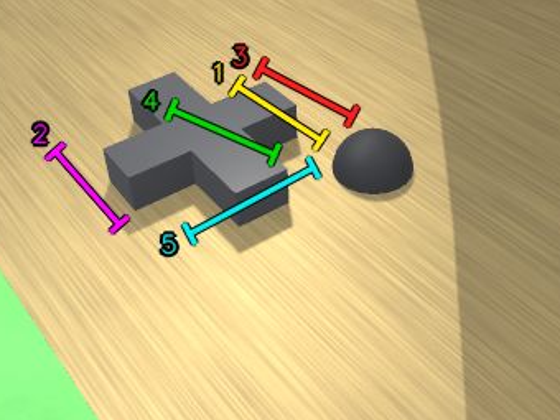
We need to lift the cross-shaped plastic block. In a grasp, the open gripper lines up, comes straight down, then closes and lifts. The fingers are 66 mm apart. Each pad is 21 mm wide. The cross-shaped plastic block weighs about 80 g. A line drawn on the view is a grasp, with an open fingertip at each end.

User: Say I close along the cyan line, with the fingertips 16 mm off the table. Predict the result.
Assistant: It's held firmly, and lifts cleanly.
